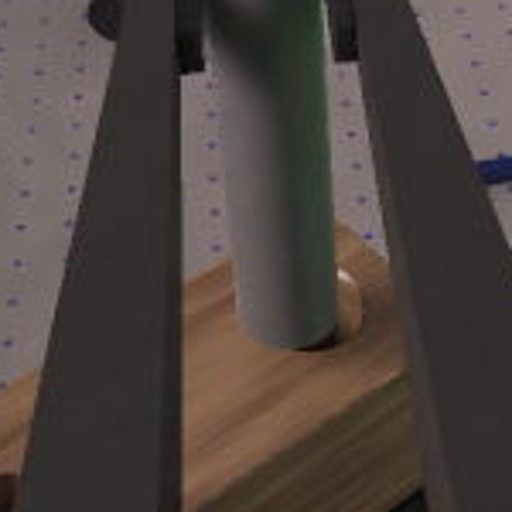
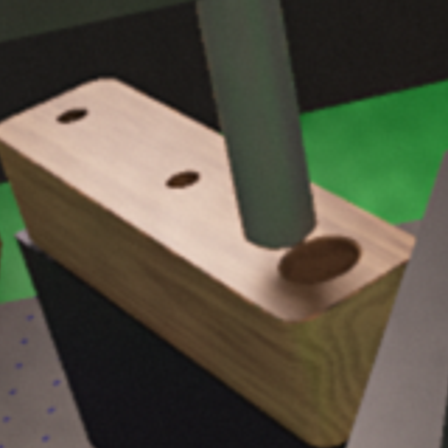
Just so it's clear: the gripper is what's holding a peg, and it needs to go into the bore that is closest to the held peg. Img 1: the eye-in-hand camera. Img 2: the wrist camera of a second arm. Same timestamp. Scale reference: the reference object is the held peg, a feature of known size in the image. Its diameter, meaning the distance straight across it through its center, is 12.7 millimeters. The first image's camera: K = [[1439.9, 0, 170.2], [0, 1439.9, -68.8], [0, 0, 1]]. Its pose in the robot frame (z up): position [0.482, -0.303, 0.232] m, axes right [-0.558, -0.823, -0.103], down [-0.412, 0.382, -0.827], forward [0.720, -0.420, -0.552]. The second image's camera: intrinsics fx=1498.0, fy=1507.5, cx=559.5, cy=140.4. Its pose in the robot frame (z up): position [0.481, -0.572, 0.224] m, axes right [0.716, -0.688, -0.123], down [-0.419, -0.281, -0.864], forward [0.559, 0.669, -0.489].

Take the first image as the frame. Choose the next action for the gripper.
Tilt the peg's top 3° toward the viewer, pivoting on its tip. Move the peg 3 mm to the right and 6 mm away from the viewer. Then guide it straight in.
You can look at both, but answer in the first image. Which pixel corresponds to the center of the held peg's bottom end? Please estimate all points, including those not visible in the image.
(288, 319)
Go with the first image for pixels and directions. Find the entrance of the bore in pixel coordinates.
(310, 307)
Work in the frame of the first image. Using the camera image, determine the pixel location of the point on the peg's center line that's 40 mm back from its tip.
(268, 60)
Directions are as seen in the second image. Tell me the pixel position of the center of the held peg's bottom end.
(281, 234)
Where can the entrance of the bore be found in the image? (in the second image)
(320, 259)
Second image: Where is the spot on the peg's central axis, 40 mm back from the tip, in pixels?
(241, 20)
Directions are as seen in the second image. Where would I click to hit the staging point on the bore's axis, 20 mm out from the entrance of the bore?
(295, 158)
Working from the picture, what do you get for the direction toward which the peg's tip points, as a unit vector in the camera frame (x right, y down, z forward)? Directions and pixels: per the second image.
[0.07, 0.87, 0.49]
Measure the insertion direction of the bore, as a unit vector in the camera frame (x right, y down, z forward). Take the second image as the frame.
[0.12, 0.86, 0.49]
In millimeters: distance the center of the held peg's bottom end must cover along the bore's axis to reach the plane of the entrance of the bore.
4 mm
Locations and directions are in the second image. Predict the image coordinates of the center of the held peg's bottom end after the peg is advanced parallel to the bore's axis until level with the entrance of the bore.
(287, 256)
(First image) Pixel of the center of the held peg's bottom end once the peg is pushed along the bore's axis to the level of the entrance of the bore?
(290, 343)
